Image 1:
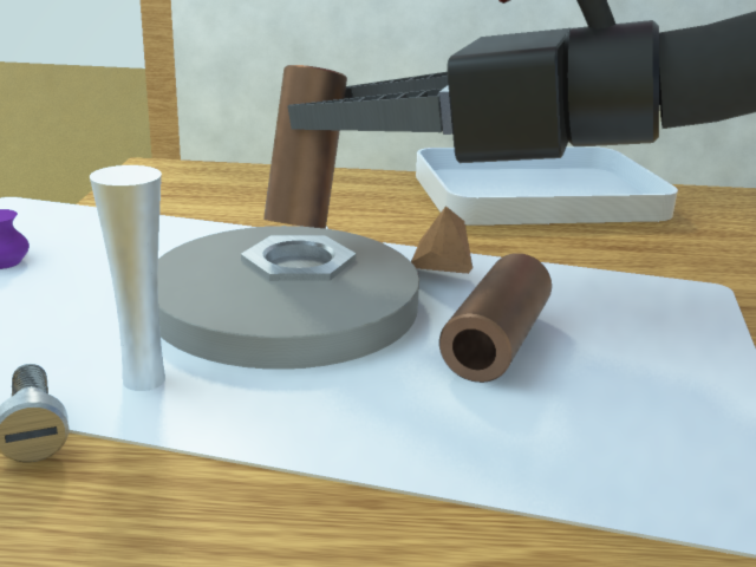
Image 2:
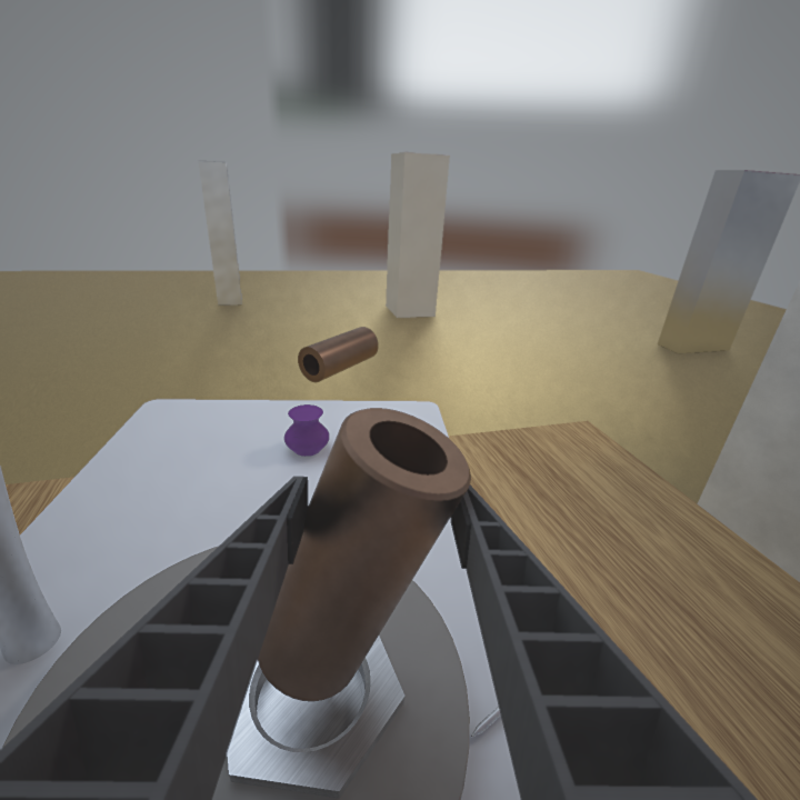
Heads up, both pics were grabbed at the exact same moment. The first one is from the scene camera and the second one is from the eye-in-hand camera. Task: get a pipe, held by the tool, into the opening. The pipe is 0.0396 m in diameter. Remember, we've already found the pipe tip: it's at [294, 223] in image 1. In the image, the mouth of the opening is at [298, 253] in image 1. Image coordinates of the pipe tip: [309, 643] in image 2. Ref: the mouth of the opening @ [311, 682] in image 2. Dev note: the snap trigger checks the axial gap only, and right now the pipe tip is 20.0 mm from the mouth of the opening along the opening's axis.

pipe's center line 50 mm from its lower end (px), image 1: [305, 144]
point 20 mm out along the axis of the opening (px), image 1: [298, 224]
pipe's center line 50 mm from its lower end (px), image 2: [355, 553]
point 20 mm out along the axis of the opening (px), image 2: [309, 650]
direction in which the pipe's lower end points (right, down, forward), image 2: [-0.38, 0.82, 0.43]
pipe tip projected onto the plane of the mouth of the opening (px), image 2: [312, 675]
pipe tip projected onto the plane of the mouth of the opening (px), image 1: [295, 253]
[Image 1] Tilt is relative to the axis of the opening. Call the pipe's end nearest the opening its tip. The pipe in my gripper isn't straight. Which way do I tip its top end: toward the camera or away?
Toward the camera.
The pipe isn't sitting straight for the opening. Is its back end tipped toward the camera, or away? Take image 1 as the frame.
Away
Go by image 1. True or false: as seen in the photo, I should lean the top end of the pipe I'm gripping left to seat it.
True
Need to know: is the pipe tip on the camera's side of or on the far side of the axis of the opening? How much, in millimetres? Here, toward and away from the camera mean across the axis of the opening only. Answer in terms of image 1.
far side, 1 mm
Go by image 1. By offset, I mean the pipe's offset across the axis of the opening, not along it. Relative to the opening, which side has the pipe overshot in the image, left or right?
Left
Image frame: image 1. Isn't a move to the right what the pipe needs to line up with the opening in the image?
Yes
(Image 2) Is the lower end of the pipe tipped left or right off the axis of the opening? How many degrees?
left, 19°
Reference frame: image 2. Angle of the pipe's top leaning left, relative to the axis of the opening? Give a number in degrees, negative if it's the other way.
-19
